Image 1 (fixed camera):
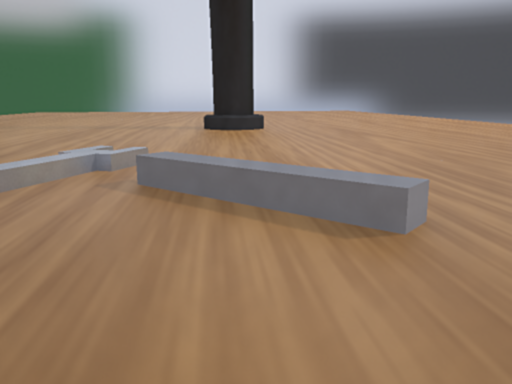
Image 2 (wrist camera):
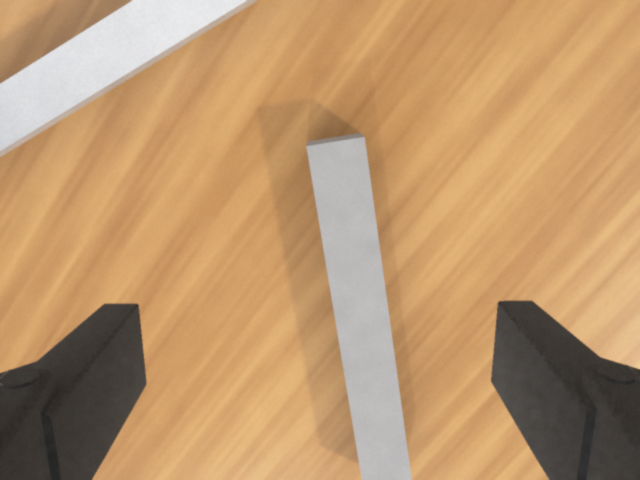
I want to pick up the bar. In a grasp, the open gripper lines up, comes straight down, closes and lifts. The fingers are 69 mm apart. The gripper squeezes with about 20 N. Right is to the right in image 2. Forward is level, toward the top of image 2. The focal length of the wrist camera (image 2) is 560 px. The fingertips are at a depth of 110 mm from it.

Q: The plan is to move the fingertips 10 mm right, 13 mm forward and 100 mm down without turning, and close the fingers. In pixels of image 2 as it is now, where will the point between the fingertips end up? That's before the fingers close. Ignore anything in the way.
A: [344, 185]

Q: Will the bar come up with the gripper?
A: Yes

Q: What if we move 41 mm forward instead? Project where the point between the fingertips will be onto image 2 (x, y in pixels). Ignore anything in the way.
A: [318, 132]
